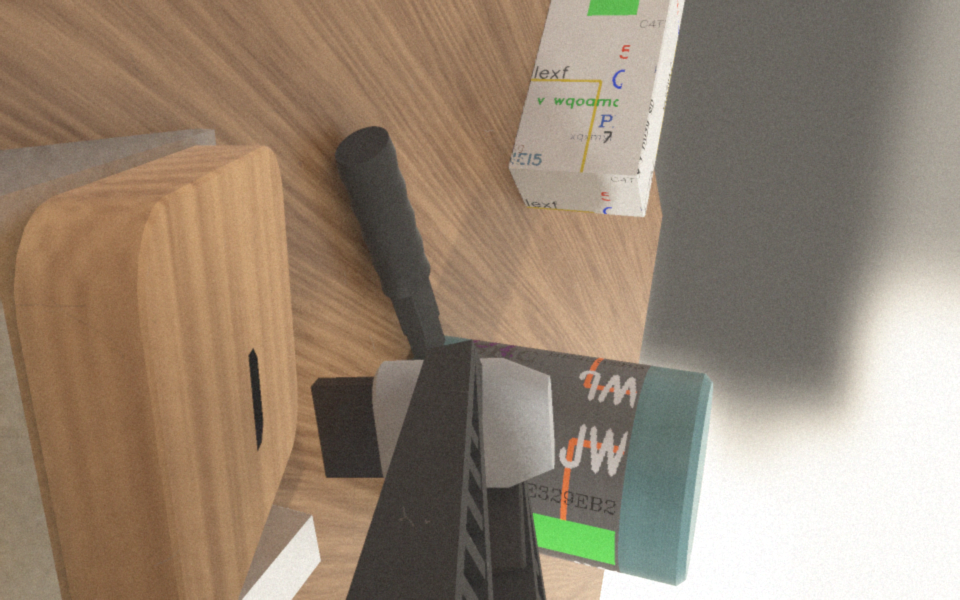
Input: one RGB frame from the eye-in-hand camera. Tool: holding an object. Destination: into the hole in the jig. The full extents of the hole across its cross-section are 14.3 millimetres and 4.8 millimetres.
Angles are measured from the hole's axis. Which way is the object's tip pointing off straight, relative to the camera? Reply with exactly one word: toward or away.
away
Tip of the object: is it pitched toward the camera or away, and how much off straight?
Away, 12.8°
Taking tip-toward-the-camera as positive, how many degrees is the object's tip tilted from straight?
-12.8 degrees
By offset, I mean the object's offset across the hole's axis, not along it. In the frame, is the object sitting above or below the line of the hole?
Below
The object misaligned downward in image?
Yes
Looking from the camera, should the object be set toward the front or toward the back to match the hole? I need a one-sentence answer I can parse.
It should be set toward the front.
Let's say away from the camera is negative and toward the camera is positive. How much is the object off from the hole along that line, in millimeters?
-2.1 mm
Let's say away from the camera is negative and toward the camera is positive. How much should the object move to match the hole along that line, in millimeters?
+2.1 mm
